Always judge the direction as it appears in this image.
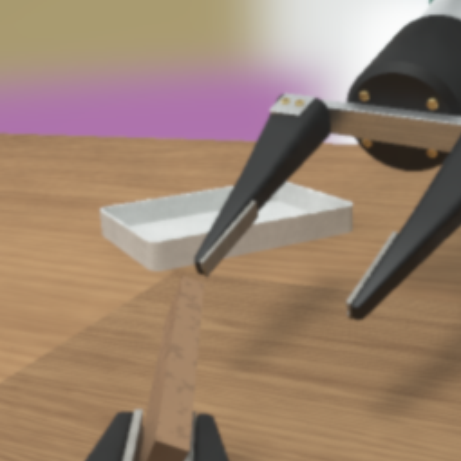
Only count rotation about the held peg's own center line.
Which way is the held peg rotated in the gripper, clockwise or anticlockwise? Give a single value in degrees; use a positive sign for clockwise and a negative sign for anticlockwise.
20
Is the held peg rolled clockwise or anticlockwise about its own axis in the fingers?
clockwise
